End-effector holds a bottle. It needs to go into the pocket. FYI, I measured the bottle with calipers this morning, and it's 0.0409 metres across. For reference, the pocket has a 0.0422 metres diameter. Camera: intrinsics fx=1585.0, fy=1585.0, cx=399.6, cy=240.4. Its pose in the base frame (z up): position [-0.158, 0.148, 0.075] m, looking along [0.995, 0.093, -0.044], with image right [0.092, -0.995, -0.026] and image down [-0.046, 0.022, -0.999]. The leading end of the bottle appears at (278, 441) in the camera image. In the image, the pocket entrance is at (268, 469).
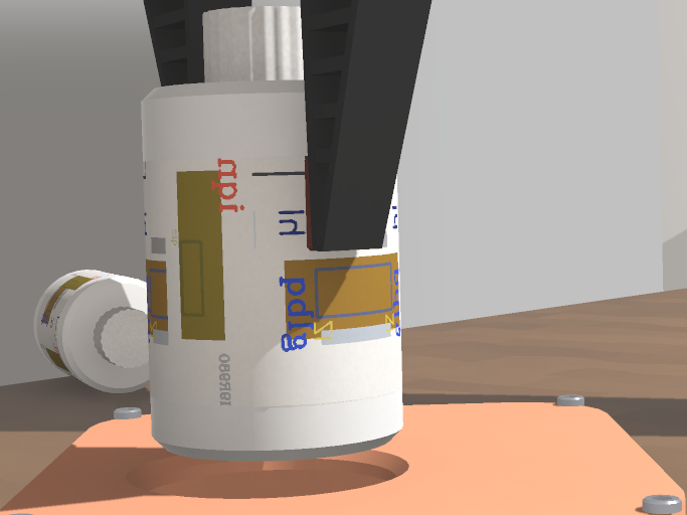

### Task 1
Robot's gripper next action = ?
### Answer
Shift the bottle 1.8 mm left and 0.6 mm to the far side. Then slide it straight in.
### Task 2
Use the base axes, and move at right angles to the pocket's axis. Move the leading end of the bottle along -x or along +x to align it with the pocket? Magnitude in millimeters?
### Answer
+x, 0.3 mm
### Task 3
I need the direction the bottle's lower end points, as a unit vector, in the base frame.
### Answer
[0.00, 0.00, -1.00]
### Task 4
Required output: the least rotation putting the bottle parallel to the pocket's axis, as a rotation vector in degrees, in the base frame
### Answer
[0, 0, 0]
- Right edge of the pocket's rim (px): (396, 464)
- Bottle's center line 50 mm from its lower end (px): (269, 134)
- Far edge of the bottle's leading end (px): (277, 423)
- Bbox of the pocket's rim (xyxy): [138, 447, 395, 496]
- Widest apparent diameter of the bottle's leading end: 225 px
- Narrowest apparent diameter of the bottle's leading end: 37 px
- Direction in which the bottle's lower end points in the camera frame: [0.03, 1.00, 0.04]
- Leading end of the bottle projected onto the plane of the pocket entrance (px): (279, 469)
